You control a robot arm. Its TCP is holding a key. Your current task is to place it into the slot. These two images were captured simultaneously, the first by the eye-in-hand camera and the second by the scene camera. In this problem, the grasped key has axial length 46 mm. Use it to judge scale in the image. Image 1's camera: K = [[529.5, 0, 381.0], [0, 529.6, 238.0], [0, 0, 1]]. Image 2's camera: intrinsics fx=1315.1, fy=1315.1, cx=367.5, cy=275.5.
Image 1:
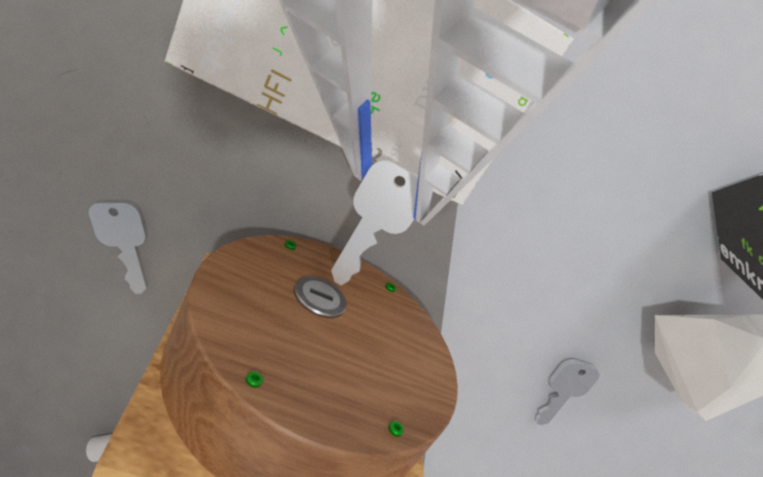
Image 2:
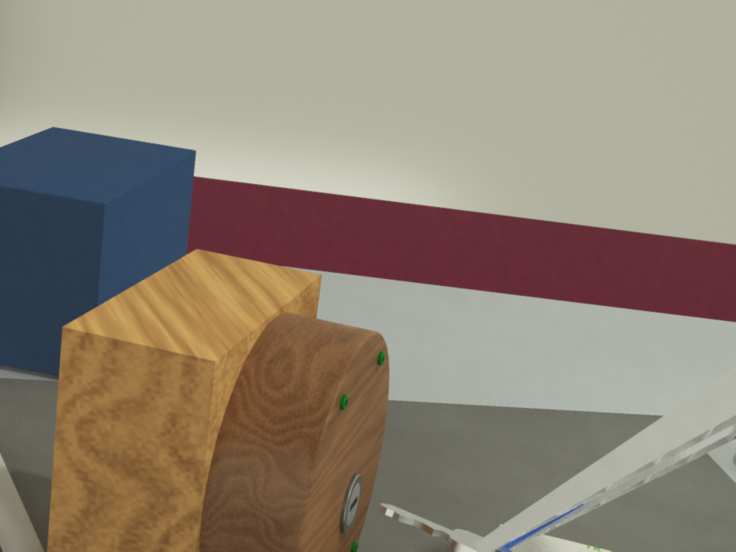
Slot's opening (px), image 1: (321, 294)
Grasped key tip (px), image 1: (338, 282)
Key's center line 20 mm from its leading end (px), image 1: (366, 235)
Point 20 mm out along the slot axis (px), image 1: (345, 253)
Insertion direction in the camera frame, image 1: [-0.46, 0.77, 0.45]
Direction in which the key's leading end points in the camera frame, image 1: [-0.50, 0.81, 0.30]
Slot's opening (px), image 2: (353, 504)
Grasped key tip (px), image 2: (379, 506)
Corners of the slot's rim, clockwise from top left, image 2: (357, 495), (356, 502), (349, 513), (350, 506)
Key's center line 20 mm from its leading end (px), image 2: (435, 530)
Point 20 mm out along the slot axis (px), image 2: (410, 518)
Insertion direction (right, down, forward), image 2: [-0.96, -0.19, 0.22]
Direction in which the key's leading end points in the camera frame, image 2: [-0.91, -0.35, 0.22]
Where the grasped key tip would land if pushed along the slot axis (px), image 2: (352, 500)
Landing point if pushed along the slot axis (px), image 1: (327, 301)
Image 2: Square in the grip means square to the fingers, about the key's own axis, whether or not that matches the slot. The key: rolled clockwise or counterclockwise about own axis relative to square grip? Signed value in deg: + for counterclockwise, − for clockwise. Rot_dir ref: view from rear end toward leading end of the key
17
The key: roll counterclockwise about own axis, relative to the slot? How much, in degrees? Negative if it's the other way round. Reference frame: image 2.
-15
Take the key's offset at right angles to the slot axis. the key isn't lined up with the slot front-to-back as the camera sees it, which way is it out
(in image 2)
forward, toward the camera
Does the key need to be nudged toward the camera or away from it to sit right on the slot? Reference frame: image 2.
Away from it
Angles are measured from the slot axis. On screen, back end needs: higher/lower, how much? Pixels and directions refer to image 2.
Higher, 9°
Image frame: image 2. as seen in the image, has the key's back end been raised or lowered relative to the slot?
it's been lowered.
